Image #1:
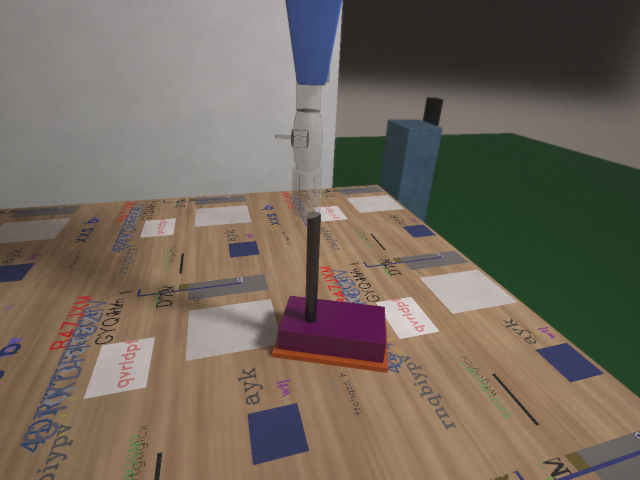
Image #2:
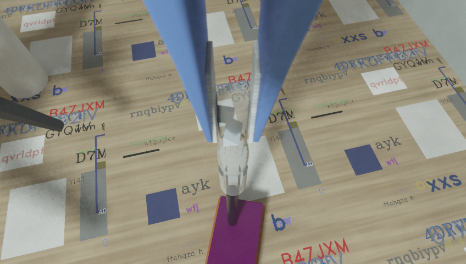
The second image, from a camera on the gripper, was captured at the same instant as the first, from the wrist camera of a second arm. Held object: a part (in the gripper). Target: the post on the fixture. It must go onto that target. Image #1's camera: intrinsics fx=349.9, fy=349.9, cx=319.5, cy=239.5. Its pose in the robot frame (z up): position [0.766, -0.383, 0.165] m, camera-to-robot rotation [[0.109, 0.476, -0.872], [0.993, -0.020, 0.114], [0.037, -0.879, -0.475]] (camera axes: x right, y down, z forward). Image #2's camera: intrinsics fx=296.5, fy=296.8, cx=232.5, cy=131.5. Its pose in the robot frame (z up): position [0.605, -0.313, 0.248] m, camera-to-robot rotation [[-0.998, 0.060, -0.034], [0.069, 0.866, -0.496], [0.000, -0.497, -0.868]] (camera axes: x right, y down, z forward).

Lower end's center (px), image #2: (233, 183)
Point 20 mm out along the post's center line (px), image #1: (315, 177)
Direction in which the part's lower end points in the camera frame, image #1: [-0.04, 0.88, 0.48]
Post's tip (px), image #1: (314, 214)

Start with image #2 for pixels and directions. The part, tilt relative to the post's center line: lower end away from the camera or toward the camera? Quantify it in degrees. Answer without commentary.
0°

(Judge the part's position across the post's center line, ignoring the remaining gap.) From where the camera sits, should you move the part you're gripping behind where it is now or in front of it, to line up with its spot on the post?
In front

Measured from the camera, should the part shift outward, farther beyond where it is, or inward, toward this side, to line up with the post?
Inward
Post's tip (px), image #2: (232, 190)
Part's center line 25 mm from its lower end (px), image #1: (307, 165)
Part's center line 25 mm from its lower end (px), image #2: (233, 165)
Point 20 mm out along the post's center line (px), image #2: (232, 177)
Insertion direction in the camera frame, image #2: [0.00, 0.50, 0.87]
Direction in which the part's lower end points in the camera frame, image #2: [0.00, 0.50, 0.87]
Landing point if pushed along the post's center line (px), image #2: (233, 183)
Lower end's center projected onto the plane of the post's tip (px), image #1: (306, 213)
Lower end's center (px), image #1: (306, 213)
